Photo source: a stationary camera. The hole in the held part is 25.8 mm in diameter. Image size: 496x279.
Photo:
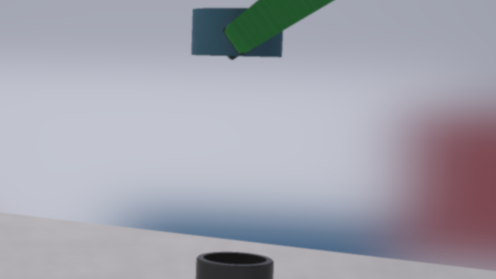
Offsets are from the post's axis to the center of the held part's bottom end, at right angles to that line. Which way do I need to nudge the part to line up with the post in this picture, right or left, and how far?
Right, 1.6 mm

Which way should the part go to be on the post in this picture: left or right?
right

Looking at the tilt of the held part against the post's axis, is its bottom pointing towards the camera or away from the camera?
Away

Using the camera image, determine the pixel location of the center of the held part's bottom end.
(236, 56)

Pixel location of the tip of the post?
(234, 258)

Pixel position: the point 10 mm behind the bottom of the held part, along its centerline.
(237, 24)

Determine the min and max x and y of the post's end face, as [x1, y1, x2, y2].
[197, 251, 272, 265]

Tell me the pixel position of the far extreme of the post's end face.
(234, 251)

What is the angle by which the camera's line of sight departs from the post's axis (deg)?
79 degrees

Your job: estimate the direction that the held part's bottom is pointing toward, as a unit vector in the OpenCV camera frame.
[-0.02, 1.00, 0.10]

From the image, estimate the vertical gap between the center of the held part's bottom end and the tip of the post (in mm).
64.0 mm

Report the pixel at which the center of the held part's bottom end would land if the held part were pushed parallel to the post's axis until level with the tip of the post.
(229, 259)
